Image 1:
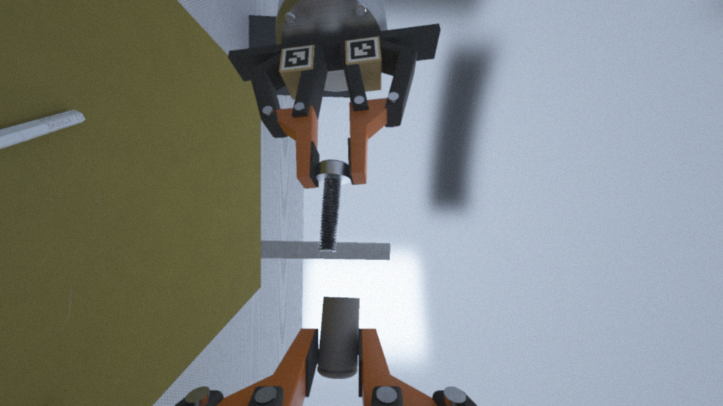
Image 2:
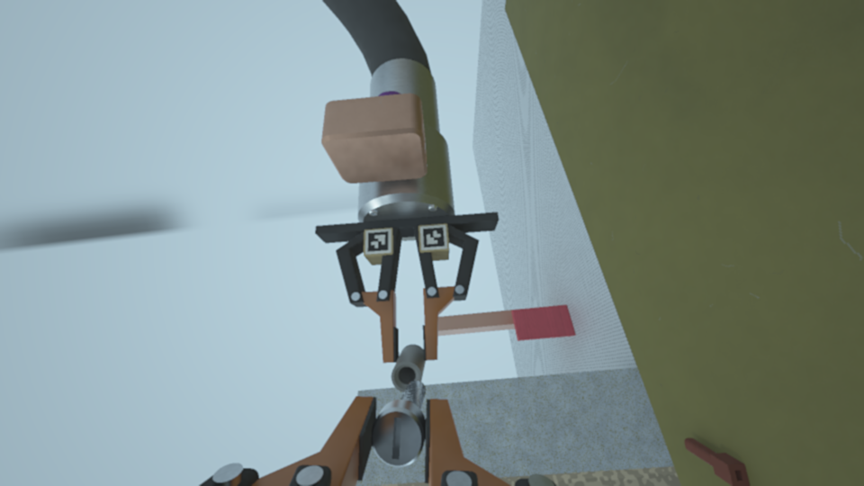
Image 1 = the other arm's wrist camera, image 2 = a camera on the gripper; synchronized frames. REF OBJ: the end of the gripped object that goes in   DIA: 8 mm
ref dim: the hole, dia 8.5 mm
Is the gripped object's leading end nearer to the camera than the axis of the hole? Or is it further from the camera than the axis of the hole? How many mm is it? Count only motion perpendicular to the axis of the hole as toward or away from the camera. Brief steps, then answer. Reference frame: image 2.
Image 2: tip at (416, 390), hole at (406, 377)
Image 1: tip at (327, 250), hole at (341, 297)
Let g be the gap along the axis, d the offset away from image 2's camera, and s the offset to the right in image 2
s ≈ 5.7 mm
In image 2 it looks 3.1 mm out along the axis: 0.43 g + 0.9 d - 0.04 s = 3.1
In image 1 it looks 17.5 mm out along the axis: 1.0 g + 0.01 d + 0.01 s = 17.5
Solving: g = 17.5 mm, d = -4.7 mm
Answer: 4.7 mm nearer
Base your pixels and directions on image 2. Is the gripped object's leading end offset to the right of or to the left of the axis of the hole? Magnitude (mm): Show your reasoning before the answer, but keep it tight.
Tip at (416, 390), hole at (406, 377)
Gap along the axis ≈ 17.5 mm
Pushed straight in, it lands at (420, 371)
Its miss has a component of 12.2 px to the right
Scale that way ≈ 2.15 px/mm
Offset = 12.2 / 2.15 = 5.7 mm
Answer: 5.7 mm right
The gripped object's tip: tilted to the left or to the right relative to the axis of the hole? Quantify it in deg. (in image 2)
4° right
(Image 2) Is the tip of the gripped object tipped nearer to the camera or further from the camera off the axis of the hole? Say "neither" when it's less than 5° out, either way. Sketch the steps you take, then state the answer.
Tip at (416, 390)
30 mm back along its center line: (402, 425)
If it were straight, that would be at (404, 440)
The difference has a component of 12.5 px nearer to the camera
At about 3.33 px/mm, that's 12.5 / 3.33 = 3.8 mm
Its tail end leans asin(3.8 / 30) = 7° that way, so its tip points further from the camera
Answer: Further
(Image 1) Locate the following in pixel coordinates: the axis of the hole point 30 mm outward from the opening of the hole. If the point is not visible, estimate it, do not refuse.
(346, 223)
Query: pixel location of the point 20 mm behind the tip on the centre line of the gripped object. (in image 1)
(331, 203)
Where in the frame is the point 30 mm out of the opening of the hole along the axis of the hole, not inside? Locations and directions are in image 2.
(393, 414)
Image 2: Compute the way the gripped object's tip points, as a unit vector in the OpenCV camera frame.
[0.11, 0.16, 0.98]
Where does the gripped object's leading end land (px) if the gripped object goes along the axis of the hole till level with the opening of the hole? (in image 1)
(323, 296)
